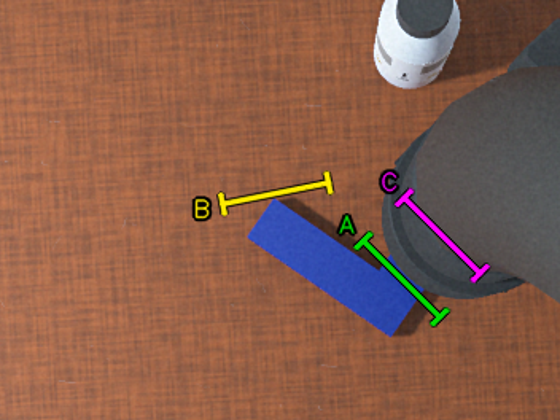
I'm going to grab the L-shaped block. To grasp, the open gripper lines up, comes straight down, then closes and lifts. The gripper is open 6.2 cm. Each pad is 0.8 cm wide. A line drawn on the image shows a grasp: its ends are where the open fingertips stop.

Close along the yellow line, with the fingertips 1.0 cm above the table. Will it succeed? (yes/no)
no
